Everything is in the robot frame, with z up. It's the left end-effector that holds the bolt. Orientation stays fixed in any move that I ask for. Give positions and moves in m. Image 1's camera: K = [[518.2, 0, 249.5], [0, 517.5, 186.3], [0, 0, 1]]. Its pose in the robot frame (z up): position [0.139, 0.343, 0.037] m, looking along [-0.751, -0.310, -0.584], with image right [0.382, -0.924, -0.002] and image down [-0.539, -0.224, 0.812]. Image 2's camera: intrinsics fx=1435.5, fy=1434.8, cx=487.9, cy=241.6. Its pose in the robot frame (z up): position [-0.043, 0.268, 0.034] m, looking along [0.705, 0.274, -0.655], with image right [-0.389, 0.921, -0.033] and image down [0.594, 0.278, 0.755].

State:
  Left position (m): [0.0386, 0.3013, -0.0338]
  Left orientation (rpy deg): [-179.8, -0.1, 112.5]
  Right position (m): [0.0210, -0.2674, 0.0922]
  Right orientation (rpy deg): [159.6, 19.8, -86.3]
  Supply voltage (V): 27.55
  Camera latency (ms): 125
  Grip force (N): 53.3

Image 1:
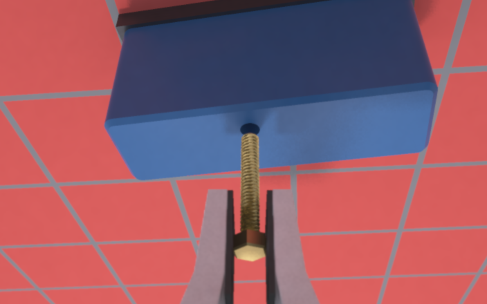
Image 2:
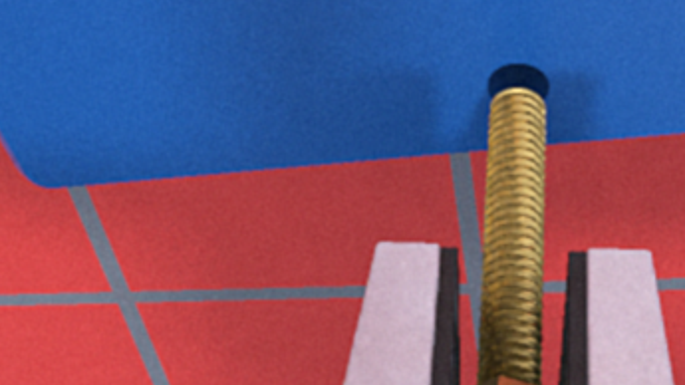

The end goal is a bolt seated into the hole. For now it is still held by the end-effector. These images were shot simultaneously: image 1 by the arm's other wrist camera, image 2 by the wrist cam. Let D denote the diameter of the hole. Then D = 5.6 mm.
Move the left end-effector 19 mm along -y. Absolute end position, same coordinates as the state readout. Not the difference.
[0.0386, 0.2823, -0.0338]

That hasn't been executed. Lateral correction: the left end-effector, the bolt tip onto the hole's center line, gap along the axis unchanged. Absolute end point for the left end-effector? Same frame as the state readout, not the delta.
[0.0389, 0.3014, -0.0338]
